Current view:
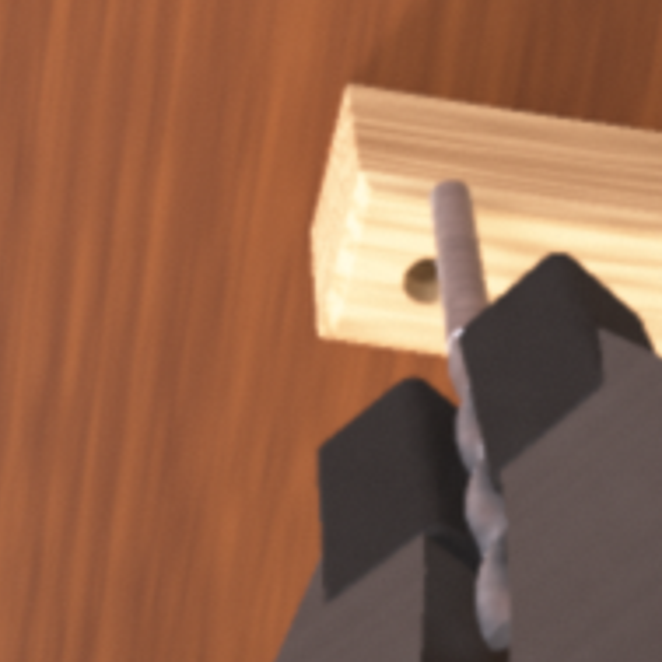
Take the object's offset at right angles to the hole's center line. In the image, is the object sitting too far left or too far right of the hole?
Right
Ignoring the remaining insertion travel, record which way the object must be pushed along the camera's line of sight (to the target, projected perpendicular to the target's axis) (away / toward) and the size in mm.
Away, 9 mm
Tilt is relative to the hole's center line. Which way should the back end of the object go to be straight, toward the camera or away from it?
Toward the camera, by 1.7°.
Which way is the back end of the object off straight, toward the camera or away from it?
Away from the camera, by 1.7°.
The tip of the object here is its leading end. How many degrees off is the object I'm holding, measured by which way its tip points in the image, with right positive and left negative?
2.9°
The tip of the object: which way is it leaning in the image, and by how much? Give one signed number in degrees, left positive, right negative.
-2.9°
